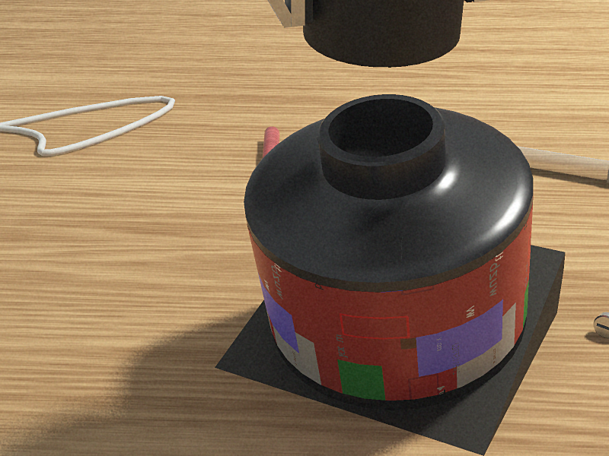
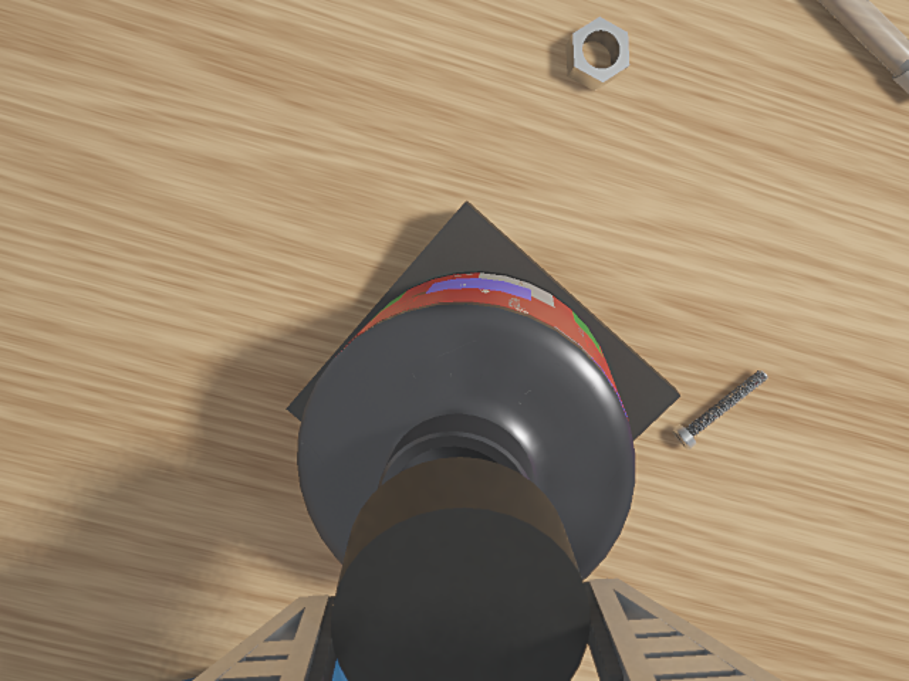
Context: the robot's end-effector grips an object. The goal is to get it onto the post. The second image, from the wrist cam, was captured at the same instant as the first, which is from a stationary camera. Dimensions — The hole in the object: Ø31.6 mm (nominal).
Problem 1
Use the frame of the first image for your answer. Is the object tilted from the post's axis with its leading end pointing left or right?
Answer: Left
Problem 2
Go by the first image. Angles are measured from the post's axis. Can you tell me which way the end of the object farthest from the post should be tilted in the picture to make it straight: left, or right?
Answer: Left
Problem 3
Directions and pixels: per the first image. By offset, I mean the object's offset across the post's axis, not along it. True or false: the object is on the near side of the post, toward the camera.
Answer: False
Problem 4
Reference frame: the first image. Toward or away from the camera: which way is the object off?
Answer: Away from the camera
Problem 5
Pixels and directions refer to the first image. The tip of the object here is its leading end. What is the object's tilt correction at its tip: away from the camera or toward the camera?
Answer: The tip needs 3° away from the camera.
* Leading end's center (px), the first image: [381, 32]
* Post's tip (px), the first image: [380, 126]
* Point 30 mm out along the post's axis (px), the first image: [370, 13]
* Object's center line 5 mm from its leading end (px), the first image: [382, 11]
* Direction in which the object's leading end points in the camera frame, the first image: [0.01, 0.79, 0.61]
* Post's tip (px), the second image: [454, 507]
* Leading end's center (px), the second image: [457, 560]
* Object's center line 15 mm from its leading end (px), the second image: [460, 615]
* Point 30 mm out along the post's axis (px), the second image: [435, 598]
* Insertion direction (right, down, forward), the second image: [0.09, -0.24, 0.97]
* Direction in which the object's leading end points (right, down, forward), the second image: [-0.03, -0.23, 0.97]
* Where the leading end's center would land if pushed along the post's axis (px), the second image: [469, 495]
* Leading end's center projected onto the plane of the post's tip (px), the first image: [388, 118]
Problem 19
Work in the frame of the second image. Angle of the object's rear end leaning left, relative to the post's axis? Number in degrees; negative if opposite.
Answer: -7
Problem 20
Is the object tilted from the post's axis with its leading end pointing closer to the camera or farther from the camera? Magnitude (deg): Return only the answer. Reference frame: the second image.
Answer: Farther, 2°
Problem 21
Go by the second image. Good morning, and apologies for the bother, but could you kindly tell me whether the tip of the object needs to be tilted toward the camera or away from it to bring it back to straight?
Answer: Toward
